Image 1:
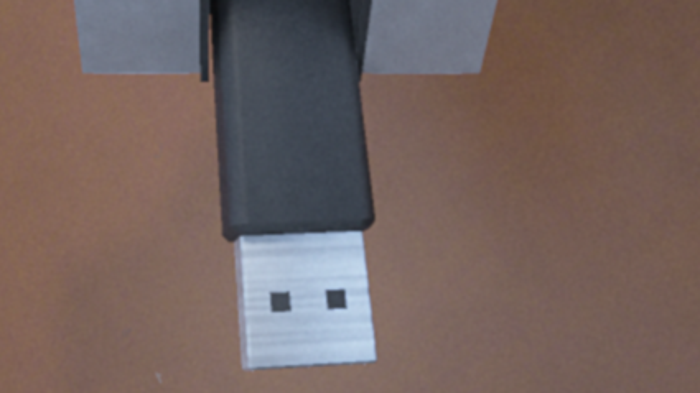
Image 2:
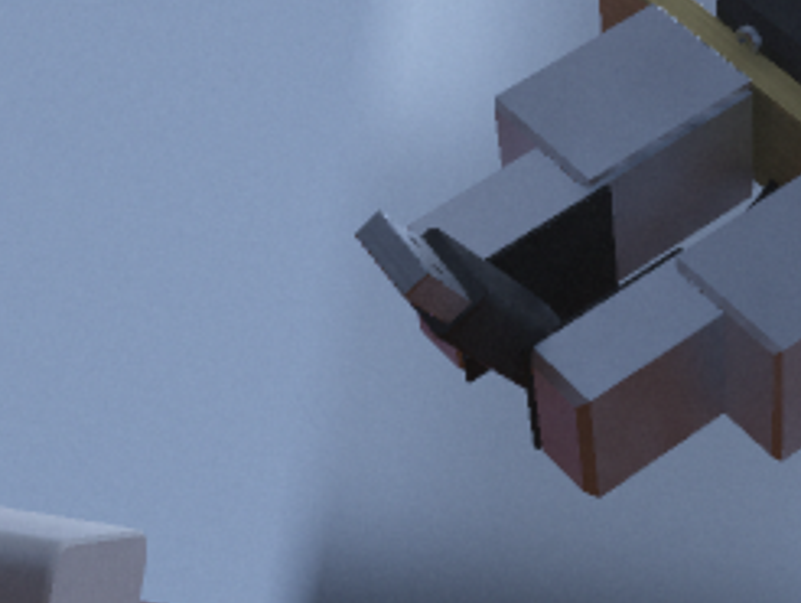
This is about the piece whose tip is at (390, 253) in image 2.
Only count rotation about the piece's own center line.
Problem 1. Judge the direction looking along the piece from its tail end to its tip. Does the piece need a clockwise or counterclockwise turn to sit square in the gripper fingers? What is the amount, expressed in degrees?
6.5° clockwise
